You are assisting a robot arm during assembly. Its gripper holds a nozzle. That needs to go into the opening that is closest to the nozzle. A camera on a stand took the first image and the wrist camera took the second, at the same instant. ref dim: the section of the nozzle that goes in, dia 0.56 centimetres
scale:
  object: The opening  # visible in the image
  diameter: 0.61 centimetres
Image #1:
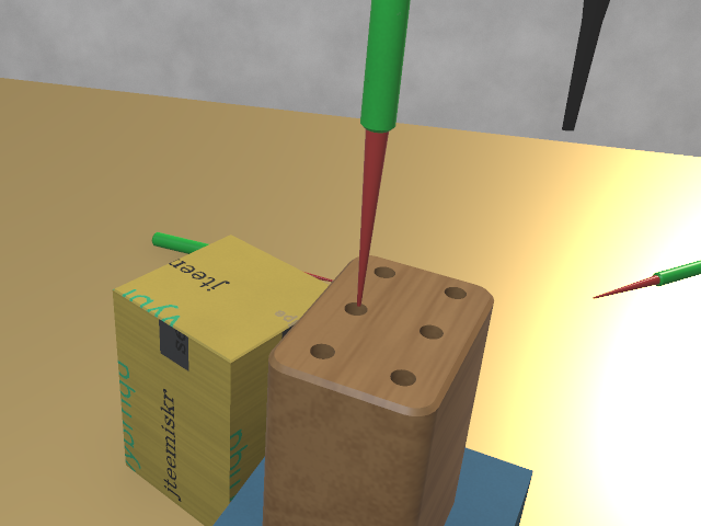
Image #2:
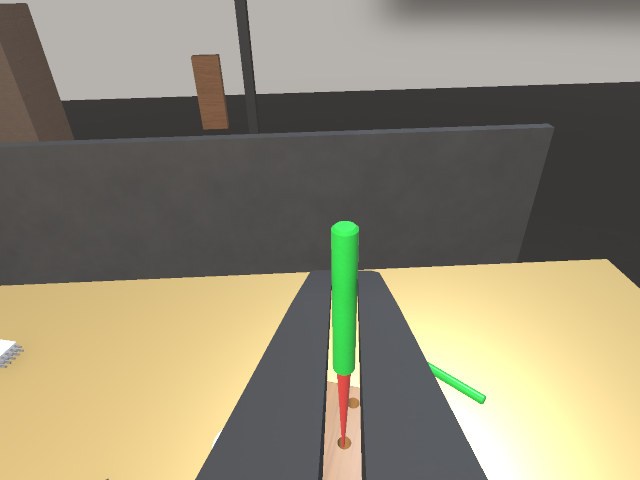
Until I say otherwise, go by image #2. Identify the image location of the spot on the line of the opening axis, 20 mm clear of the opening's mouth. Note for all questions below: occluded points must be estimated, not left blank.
[344, 414]
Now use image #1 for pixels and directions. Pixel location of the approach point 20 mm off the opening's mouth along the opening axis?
[362, 242]
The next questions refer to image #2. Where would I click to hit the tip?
[343, 446]
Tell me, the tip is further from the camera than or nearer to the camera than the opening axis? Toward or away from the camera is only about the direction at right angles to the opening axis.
nearer
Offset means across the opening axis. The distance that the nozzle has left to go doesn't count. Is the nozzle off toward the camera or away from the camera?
toward the camera
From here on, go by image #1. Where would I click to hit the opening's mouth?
[355, 308]
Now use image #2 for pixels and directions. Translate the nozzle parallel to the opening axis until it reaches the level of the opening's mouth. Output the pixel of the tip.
[343, 446]
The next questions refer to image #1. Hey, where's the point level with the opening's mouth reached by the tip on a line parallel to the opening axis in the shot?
[358, 305]
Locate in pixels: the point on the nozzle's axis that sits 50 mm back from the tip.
[377, 127]
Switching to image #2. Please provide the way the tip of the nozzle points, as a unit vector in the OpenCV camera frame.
[0.03, 0.85, 0.53]
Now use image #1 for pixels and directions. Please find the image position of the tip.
[358, 305]
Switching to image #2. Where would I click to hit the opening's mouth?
[344, 442]
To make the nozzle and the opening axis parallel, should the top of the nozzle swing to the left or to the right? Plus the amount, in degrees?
0 degrees
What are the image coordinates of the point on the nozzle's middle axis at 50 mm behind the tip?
[343, 368]
